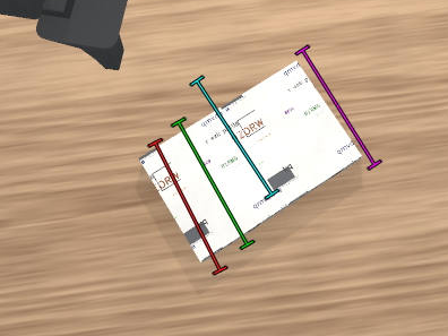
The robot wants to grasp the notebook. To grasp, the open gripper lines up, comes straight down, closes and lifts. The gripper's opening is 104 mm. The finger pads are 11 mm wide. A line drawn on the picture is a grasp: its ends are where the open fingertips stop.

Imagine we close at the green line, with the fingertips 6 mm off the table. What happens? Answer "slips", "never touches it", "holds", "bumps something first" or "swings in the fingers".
holds
